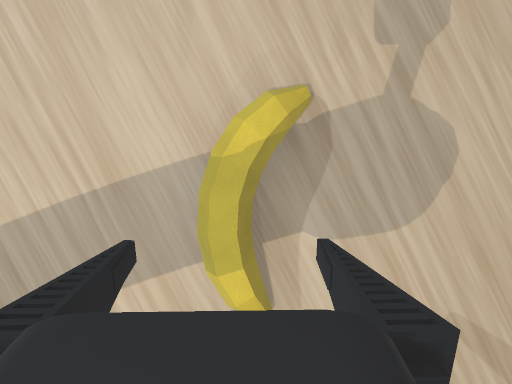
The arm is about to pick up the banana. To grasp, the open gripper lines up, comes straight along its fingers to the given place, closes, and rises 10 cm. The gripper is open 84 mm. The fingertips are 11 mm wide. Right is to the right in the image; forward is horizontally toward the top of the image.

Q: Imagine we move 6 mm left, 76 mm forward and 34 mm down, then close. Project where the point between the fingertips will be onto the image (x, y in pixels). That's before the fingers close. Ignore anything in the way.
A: (219, 100)

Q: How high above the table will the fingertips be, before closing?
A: 36 mm

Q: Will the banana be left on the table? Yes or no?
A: Yes

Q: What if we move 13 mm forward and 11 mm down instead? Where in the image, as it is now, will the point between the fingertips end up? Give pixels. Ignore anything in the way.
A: (227, 219)
